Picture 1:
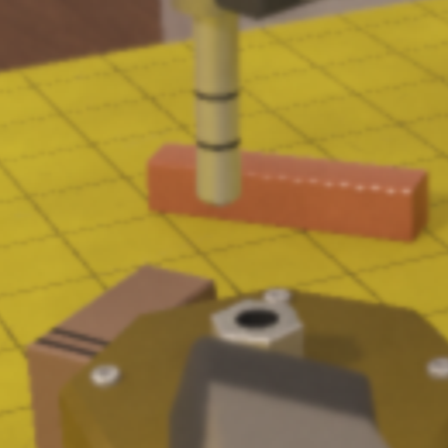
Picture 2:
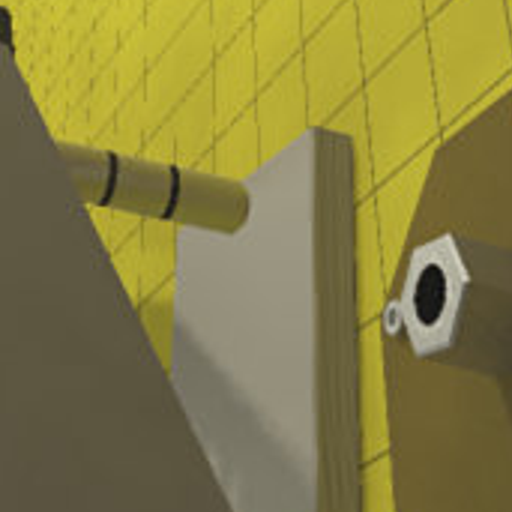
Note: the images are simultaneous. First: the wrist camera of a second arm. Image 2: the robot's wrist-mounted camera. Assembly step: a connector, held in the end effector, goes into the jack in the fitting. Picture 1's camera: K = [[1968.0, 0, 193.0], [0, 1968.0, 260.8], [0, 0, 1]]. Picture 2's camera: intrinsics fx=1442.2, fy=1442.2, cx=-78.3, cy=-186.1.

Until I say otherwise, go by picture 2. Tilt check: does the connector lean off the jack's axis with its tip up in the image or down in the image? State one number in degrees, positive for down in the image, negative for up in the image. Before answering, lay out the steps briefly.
Tip at (242,208)
20 mm back along its center line: (79,172)
If it were straight, that would be at (80,167)
The difference has a component of 5.7 px down in the image
At about 8.88 px/mm, that's 5.7 / 8.88 = 0.6 mm
Its back end leans asin(0.6 / 20) = 2° that way, so its tip points up in the image
=> -2
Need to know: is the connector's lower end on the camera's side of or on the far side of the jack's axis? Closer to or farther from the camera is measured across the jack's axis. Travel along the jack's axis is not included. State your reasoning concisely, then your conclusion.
Picture 2: tip at (242,208), jack at (430,294)
Picture 1: tip at (219,199), jack at (256,319)
Let g be the gap along the axis, d the offset away from picture 2's camera, and s the offset downward in picture 2
s ≈ -4.1 mm
In picture 2 it looks 21.6 mm out along the axis: 0.87 g + 0.49 d + 0.01 s = 21.6
In picture 1 it looks 17.6 mm out along the axis: 0.89 g - 0.44 d - 0.06 s = 17.6
Solving: g = 22.0 mm, d = 5.1 mm
=> Far side
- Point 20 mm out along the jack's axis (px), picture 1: (251,198)
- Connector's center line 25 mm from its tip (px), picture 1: (216,36)
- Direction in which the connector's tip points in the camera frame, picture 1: [0.02, 0.90, 0.43]
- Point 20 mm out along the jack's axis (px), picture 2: (268,253)
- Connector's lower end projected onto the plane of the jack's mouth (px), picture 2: (413,252)
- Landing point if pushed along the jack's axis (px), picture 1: (225,333)
